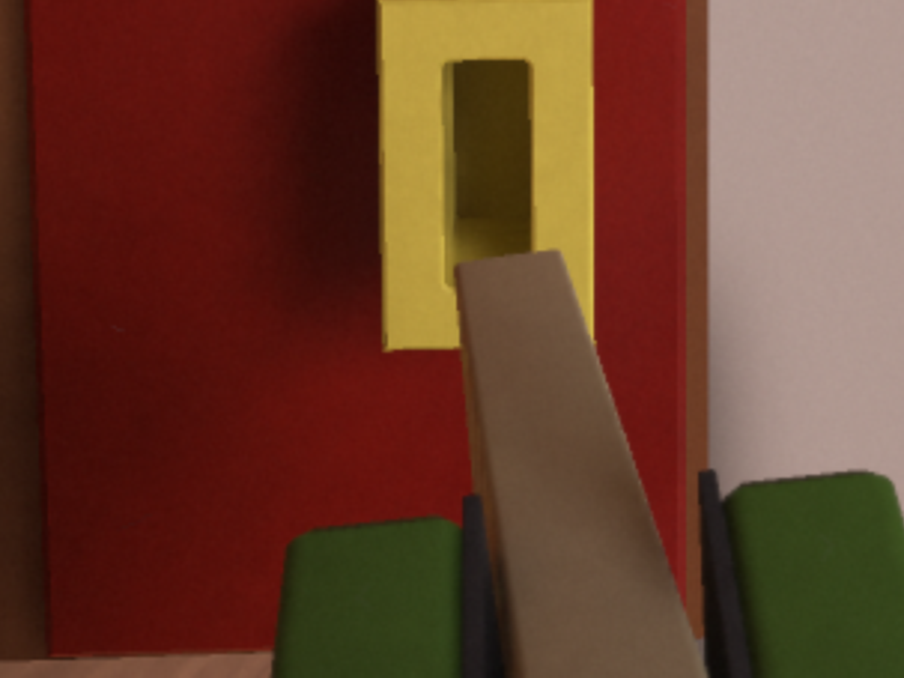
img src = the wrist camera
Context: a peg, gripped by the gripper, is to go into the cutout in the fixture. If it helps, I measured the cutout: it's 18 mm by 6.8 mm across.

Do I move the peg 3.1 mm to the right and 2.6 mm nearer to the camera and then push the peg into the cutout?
No. That move goes the wrong way. Tilt the peg's back end 6 degrees to the left, pivoting on its tip. Roll it 4 degrees clockwise, as seen from its back end. Shift the peg 3.1 mm to the left and 2.6 mm nearer to the camera. Then guide it straight in.
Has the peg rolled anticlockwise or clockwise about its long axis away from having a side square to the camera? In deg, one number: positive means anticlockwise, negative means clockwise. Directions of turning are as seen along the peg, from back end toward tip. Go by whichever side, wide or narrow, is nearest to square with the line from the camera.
-7
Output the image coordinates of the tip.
(520, 403)
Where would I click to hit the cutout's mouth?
(486, 175)
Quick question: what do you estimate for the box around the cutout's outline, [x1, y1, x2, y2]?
[441, 60, 531, 290]
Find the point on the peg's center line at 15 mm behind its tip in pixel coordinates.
(553, 553)
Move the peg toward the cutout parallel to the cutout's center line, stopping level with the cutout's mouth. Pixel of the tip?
(525, 210)
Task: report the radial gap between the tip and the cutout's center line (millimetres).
4.0
